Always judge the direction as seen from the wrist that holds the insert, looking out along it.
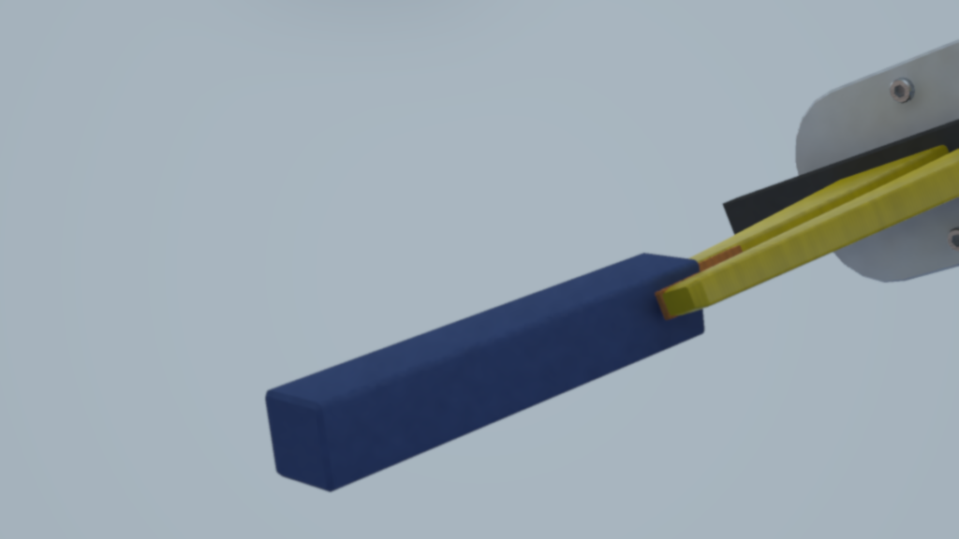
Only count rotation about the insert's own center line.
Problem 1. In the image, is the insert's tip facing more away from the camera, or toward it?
Toward
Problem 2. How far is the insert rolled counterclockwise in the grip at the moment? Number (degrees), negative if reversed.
19
